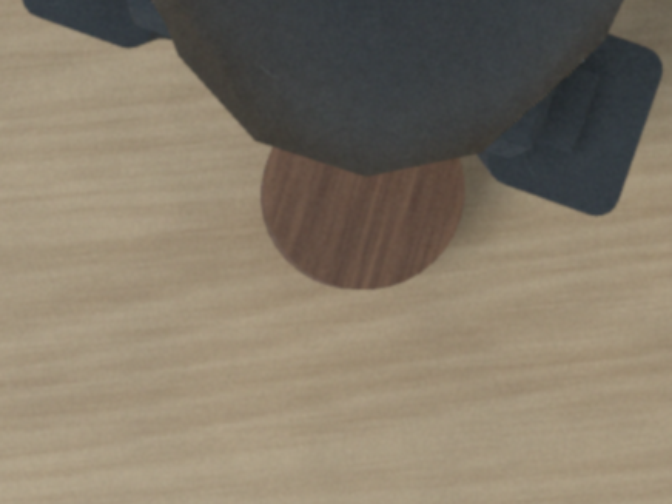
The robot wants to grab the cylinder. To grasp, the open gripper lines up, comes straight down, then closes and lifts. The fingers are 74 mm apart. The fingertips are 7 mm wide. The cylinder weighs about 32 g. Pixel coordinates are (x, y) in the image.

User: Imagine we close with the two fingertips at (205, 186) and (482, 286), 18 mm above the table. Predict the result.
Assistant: It's held firmly, and lifts cleanly.
